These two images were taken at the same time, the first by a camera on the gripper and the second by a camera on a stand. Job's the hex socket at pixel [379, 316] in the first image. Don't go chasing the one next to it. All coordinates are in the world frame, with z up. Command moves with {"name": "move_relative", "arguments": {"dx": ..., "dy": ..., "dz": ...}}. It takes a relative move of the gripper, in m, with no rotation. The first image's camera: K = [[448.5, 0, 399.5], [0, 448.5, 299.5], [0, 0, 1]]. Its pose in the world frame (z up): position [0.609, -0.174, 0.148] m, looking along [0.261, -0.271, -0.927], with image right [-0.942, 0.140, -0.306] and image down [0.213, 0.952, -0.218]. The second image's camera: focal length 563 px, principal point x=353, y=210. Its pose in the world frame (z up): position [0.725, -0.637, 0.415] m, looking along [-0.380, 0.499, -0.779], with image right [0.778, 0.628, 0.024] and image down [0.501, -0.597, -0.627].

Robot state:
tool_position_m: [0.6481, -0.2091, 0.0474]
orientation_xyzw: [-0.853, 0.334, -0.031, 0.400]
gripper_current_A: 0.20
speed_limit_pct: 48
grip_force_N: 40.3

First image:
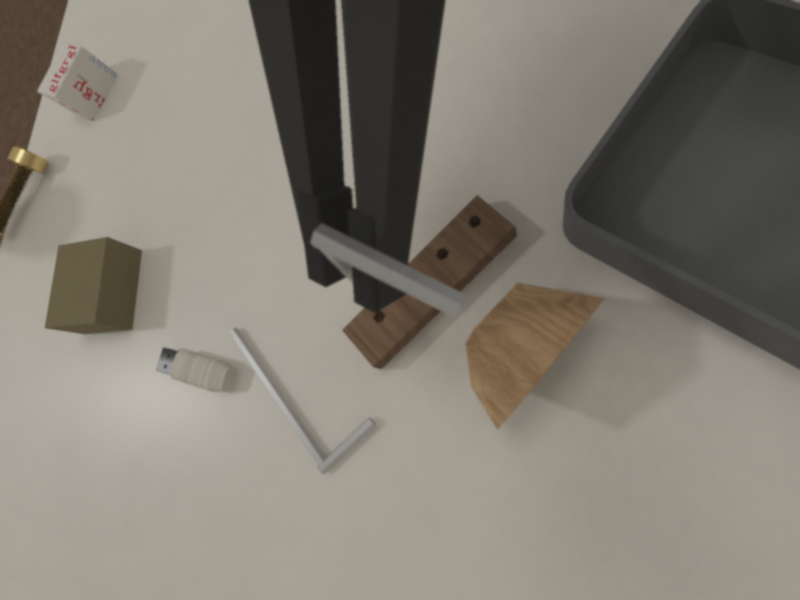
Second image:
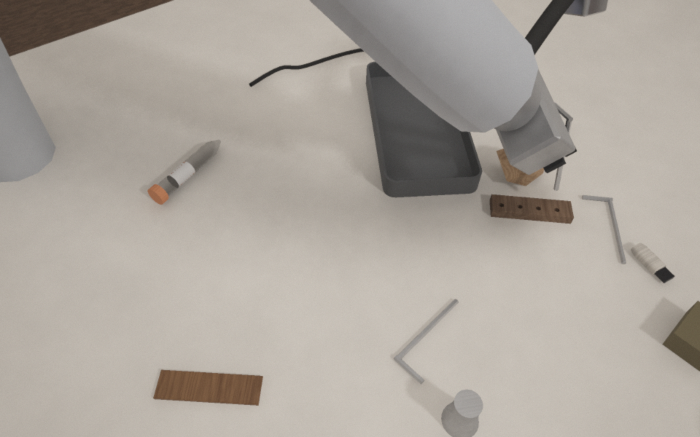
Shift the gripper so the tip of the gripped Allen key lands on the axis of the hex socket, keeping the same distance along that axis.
{"name": "move_relative", "arguments": {"dx": 0.0095, "dy": -0.0018, "dz": 0.0000}}
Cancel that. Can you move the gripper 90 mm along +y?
{"name": "move_relative", "arguments": {"dx": 0.0000, "dy": 0.0900, "dz": 0.0000}}
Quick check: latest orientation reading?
[-0.853, 0.334, -0.031, 0.400]
